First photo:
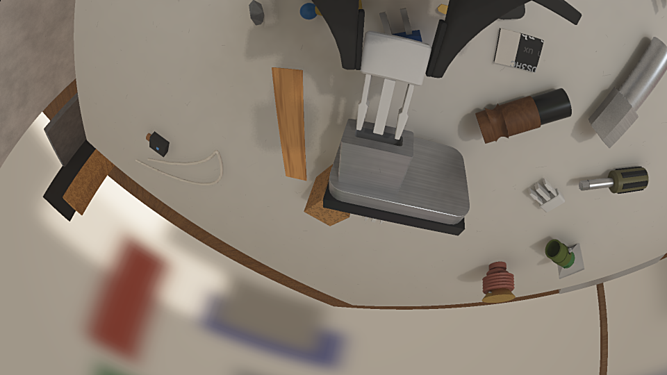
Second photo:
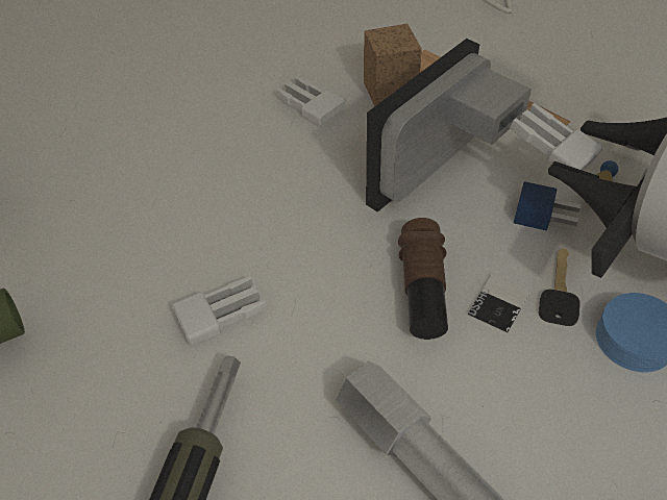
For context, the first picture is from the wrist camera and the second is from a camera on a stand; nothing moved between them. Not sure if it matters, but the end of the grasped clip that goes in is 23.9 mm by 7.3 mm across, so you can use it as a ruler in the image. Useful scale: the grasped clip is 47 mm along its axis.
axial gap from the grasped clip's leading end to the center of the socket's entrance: 6.1 mm
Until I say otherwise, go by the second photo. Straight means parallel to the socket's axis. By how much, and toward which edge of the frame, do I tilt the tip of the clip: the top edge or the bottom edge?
9° toward the bottom edge
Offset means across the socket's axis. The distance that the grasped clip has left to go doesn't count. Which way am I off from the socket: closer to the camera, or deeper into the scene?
Closer to the camera.
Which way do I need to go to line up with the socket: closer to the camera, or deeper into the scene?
Deeper into the scene.
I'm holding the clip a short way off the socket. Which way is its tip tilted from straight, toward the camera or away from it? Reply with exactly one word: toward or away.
toward
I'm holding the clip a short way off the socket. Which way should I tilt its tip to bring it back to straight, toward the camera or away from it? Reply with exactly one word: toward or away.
away
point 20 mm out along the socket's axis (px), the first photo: (386, 104)
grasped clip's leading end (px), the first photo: (378, 131)
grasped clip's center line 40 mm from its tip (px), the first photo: (395, 52)
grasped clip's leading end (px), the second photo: (522, 115)
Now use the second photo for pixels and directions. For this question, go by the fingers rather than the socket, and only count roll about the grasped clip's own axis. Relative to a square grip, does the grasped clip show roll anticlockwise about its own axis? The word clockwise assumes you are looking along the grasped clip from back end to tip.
no
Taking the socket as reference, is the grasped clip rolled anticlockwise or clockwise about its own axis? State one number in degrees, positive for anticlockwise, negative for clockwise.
-2
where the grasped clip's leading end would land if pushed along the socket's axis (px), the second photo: (513, 111)
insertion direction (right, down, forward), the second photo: [-0.74, -0.51, 0.44]
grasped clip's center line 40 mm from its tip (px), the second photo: (578, 156)
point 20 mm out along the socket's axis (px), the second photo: (540, 131)
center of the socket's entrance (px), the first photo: (379, 136)
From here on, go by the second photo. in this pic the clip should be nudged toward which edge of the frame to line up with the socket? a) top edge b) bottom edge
b
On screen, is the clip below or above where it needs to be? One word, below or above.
above
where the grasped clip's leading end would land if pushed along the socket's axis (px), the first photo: (376, 140)
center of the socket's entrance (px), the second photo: (511, 116)
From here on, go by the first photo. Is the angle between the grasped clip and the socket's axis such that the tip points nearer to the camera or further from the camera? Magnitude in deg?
nearer, 12°
